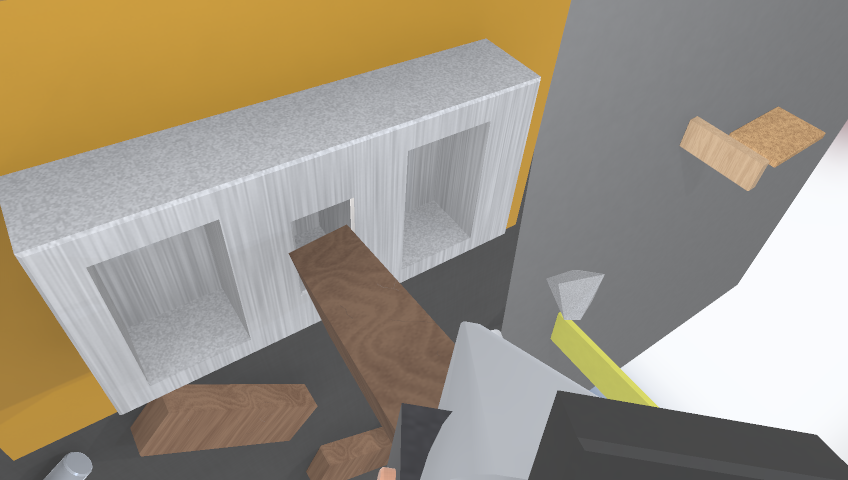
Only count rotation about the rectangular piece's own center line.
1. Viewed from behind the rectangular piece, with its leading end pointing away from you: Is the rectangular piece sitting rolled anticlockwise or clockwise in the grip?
Anticlockwise

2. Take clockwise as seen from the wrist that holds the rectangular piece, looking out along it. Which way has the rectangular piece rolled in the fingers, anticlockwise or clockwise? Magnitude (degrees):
Anticlockwise, 31 deg

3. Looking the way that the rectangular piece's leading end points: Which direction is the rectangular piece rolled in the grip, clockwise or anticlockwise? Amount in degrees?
Anticlockwise, 31 deg

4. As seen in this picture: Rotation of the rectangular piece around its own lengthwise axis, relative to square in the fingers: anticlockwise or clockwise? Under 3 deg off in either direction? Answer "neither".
Anticlockwise
